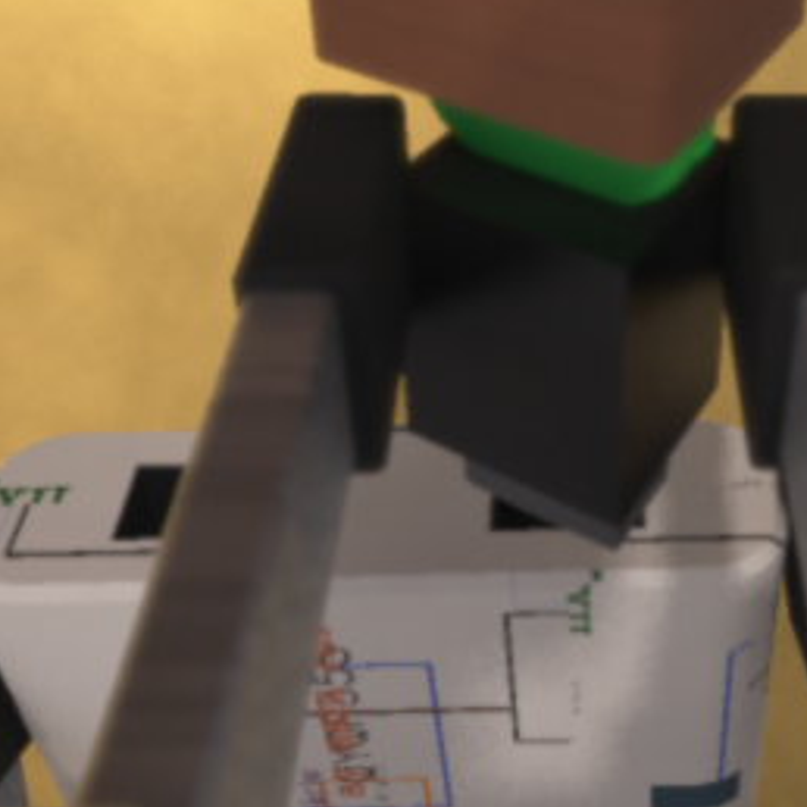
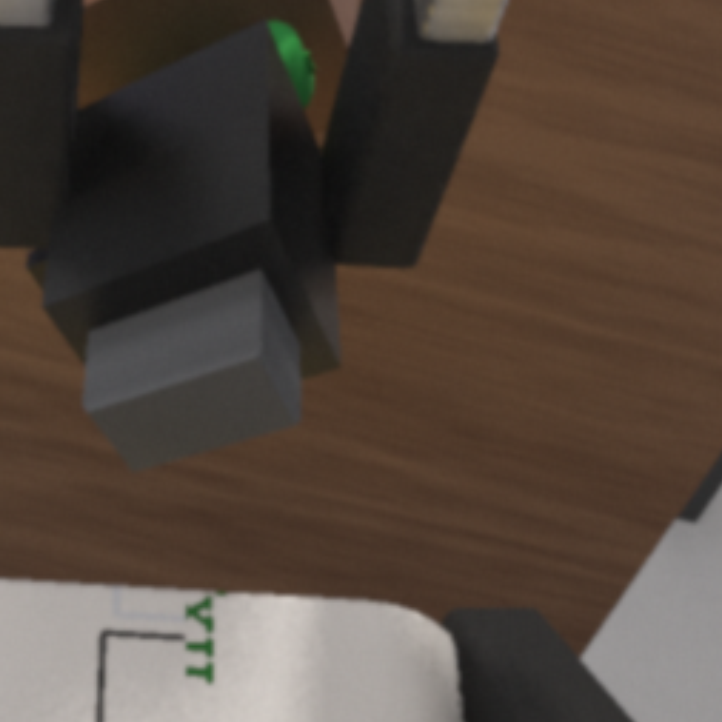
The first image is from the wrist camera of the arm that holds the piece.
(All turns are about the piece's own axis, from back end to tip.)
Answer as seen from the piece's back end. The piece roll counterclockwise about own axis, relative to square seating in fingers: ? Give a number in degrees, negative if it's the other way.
-31
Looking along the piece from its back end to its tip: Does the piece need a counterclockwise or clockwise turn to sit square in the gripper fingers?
Counterclockwise
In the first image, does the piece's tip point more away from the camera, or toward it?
Away
